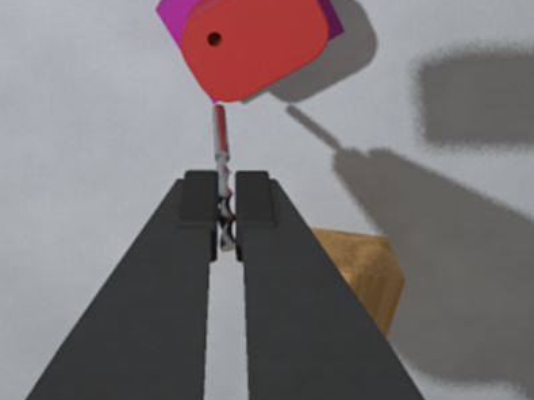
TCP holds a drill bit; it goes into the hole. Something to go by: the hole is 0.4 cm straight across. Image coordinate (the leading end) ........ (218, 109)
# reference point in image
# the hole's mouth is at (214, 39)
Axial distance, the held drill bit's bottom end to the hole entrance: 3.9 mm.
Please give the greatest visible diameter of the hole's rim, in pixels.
15 px
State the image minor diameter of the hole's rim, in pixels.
15 px
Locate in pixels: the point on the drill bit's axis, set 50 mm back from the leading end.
(226, 206)
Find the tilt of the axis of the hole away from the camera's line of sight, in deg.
13°
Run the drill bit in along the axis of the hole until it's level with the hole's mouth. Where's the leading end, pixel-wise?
(218, 104)
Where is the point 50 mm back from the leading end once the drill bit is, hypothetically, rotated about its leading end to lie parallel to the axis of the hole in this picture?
(215, 190)
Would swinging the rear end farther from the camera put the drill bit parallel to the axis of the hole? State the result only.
No
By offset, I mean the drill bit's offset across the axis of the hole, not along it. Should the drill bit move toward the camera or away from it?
toward
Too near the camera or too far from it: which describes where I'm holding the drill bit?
Too far from it.
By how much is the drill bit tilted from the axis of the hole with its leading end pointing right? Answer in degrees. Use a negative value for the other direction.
-3
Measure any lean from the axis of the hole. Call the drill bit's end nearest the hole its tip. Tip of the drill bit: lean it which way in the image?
Right
